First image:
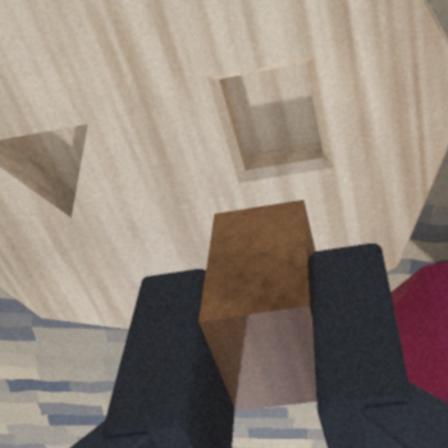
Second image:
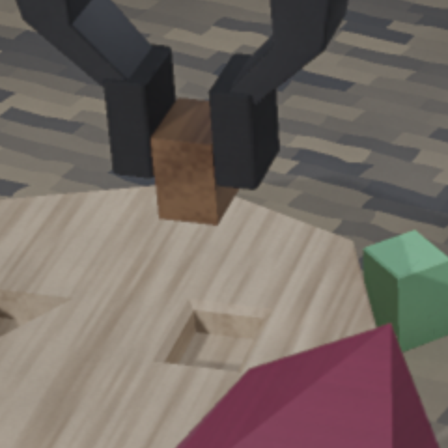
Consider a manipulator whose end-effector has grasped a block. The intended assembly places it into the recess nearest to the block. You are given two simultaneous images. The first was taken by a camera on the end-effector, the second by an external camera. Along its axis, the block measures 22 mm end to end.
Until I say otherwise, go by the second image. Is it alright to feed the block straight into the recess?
Yes. It's lined up and straight, so guide it straight in.
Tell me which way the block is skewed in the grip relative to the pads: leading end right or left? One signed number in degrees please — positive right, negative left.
0
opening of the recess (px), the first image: (273, 124)
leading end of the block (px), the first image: (271, 252)
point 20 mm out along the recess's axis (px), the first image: (272, 178)
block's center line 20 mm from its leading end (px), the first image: (270, 351)
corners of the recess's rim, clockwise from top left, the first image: (218, 83), (306, 67), (324, 162), (245, 175)
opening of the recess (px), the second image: (214, 334)
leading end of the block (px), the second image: (201, 200)
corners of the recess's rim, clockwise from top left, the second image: (193, 303), (264, 312), (235, 366), (162, 357)
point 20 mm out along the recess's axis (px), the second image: (208, 267)
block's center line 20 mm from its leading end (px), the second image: (195, 128)
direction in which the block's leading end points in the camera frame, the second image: [-0.03, 0.82, 0.57]
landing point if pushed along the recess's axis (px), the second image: (213, 336)
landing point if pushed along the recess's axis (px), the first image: (274, 128)
